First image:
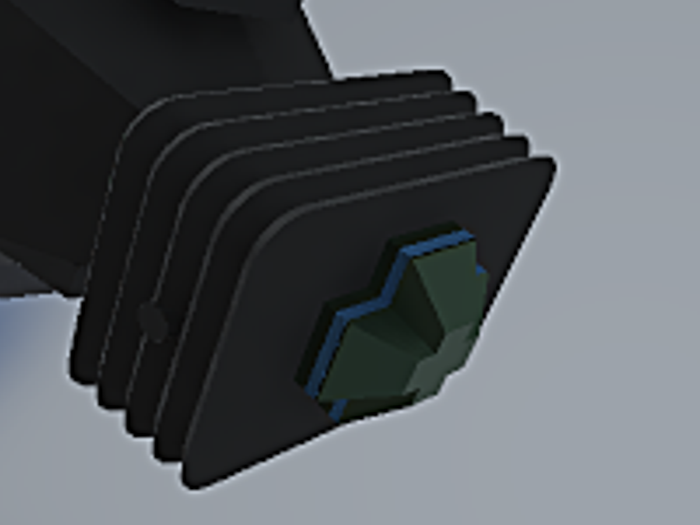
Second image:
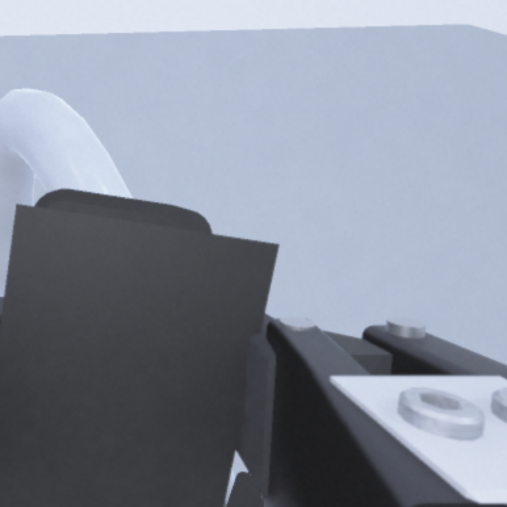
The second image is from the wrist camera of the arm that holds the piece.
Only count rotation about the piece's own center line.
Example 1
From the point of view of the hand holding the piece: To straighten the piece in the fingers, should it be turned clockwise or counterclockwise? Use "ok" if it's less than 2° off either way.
Counterclockwise
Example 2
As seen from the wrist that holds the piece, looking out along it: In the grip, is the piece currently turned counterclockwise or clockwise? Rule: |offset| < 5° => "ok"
Clockwise
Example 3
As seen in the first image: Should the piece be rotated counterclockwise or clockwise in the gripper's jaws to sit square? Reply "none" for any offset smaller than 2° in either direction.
Clockwise
